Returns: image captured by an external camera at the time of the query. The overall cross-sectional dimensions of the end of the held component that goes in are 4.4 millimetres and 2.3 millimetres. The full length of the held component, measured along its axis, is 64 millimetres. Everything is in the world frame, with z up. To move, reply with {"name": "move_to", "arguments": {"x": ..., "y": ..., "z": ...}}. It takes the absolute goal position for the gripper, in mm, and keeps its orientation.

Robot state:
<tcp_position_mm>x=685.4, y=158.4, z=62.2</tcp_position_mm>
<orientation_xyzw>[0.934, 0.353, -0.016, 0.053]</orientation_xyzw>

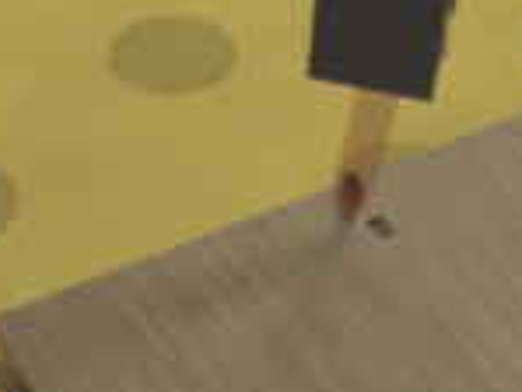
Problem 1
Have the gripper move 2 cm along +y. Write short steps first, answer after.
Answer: Now at x=685.4, y=158.4, z=62.2
Move by x=0.0, y=20.0, z=0.0
x: 685.4 + 0.0 = 685.4
y: 158.4 + 20.0 = 178.4
z: 62.2 + 0.0 = 62.2
Answer: {"name": "move_to", "arguments": {"x": 685.4, "y": 178.4, "z": 62.2}}
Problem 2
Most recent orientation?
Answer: [0.934, 0.353, -0.016, 0.053]
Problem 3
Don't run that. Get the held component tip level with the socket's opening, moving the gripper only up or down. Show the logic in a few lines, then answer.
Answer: Now at x=685.4, y=158.4, z=62.2
Move by x=0.0, y=0.0, z=-1.1
x: 685.4 + 0.0 = 685.4
y: 158.4 + 0.0 = 158.4
z: 62.2 - 1.1 = 61.1
Answer: {"name": "move_to", "arguments": {"x": 685.4, "y": 158.4, "z": 61.1}}
